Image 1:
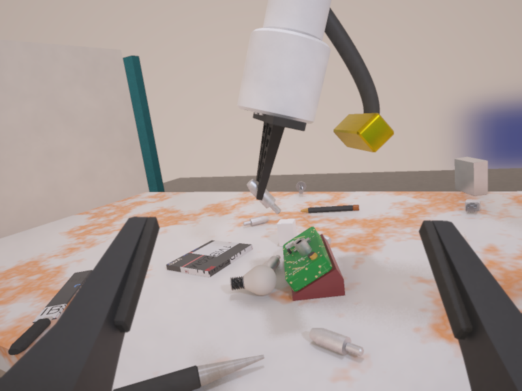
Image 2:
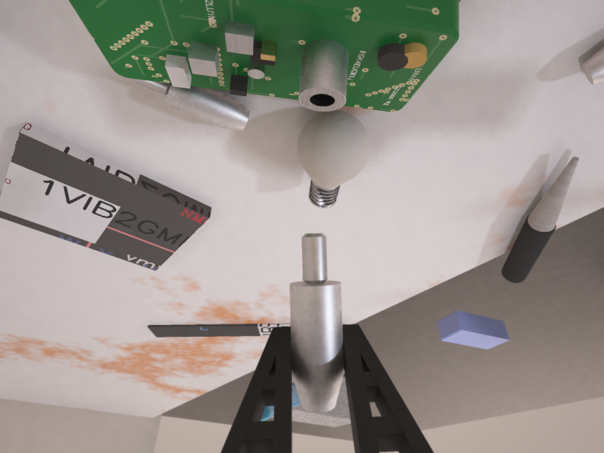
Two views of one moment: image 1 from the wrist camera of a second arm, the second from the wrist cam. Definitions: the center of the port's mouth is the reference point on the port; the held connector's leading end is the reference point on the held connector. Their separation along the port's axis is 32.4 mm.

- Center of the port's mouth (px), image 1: [299, 241]
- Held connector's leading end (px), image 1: [279, 212]
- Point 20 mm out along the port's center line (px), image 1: [286, 224]
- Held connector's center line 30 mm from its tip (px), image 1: [255, 188]
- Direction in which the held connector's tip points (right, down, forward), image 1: [0.67, 0.69, 0.26]
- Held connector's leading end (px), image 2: [313, 233]
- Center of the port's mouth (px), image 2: [322, 100]
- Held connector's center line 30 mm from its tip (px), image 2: [317, 369]
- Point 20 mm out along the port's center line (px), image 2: [317, 181]
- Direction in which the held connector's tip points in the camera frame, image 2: [-0.03, -1.00, 0.02]
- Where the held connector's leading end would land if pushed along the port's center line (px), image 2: [322, 98]
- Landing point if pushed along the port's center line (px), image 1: [300, 241]
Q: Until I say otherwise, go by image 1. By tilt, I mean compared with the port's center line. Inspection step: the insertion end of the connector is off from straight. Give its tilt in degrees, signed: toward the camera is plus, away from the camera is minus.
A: -5°
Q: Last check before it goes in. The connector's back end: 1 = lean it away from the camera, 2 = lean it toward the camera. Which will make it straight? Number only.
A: 1
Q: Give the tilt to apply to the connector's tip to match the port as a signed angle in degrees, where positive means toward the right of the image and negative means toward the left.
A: -8°
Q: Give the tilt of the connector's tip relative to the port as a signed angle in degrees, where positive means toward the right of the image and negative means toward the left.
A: +8°
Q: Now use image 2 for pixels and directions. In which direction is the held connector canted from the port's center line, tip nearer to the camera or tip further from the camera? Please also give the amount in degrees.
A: Nearer, 8°
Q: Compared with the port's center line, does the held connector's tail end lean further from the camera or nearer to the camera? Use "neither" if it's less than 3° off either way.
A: Further
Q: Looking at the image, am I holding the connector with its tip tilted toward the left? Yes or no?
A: Yes
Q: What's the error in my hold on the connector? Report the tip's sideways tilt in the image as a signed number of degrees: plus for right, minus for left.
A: -5°
